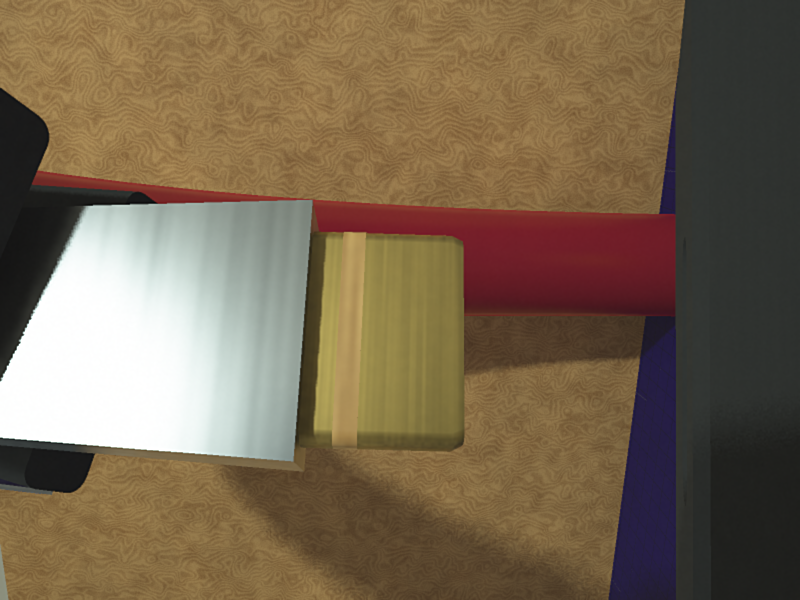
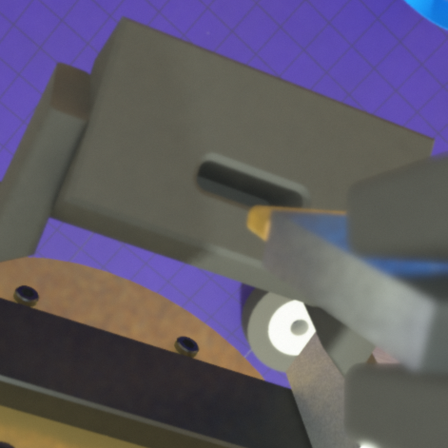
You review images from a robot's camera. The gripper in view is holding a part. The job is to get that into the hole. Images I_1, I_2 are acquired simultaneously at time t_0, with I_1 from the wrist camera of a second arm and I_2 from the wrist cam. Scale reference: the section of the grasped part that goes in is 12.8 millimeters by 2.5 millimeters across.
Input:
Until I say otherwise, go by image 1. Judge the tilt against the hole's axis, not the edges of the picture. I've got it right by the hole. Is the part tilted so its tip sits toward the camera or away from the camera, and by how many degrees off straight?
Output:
Tip away from the camera, 21°
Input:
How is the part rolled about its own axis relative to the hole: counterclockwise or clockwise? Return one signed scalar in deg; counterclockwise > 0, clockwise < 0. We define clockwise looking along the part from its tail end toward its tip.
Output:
+15
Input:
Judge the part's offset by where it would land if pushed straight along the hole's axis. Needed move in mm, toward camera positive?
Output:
-5.0 mm
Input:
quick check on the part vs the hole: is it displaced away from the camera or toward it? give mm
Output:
toward the camera, 5.0 mm
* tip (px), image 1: (461, 340)
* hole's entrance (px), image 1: (684, 369)
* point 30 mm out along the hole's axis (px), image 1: (245, 354)
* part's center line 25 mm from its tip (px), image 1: (32, 327)
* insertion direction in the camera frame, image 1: [0.94, 0.00, -0.34]
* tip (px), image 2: (306, 220)
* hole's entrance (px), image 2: (253, 189)
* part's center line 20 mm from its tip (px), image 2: (417, 282)
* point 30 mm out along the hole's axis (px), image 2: (429, 129)
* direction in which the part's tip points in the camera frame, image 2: [-0.07, -0.28, 0.96]
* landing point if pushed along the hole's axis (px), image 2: (252, 231)
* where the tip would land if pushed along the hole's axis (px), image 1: (688, 345)
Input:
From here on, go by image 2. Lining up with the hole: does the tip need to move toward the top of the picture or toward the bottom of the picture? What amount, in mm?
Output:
up, 4.9 mm
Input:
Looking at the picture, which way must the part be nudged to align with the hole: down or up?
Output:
Up
